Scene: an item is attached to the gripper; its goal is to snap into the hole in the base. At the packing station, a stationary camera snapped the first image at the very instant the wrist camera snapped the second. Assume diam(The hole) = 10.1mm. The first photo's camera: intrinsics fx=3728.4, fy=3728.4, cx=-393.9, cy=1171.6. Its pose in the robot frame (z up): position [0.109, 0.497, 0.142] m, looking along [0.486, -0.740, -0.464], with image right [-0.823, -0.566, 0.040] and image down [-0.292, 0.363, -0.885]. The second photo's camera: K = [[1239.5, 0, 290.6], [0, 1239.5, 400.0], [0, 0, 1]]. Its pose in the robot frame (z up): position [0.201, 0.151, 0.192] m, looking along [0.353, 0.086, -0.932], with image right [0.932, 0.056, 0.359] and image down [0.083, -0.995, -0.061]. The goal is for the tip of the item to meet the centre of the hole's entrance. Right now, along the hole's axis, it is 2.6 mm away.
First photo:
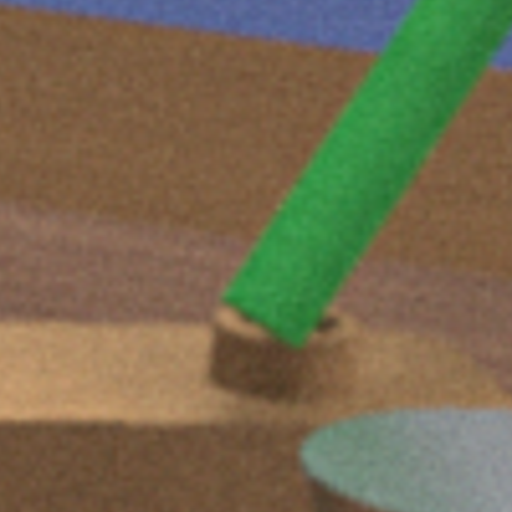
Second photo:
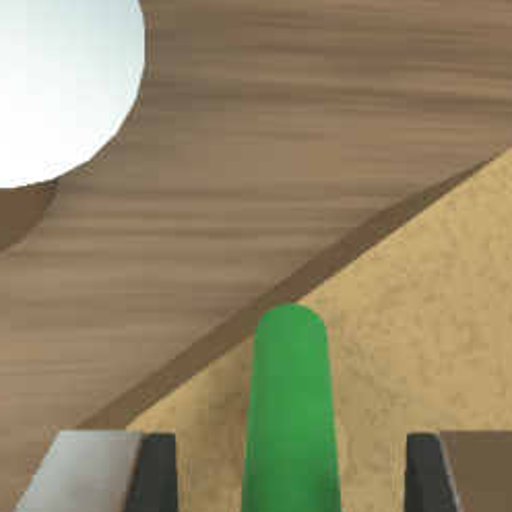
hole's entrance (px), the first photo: [288, 319]
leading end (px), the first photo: [259, 324]
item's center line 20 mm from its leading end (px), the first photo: [381, 139]
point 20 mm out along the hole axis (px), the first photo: [314, 111]
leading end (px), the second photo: [291, 338]
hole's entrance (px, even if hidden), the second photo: [299, 448]
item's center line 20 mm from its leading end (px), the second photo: [291, 401]
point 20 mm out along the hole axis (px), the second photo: [366, 444]
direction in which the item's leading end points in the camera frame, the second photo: [0.00, -0.38, 0.92]
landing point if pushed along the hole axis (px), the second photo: [283, 341]
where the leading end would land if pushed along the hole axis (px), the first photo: [256, 352]

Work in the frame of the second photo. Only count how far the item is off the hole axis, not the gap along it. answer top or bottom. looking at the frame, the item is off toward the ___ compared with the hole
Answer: top

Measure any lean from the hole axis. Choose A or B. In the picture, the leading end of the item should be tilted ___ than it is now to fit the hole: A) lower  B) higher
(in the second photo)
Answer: A

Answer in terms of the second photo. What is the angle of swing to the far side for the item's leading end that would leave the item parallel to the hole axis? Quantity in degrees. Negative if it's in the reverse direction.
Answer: -26

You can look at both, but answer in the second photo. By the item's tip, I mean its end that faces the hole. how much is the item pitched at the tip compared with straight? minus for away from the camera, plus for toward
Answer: -26°
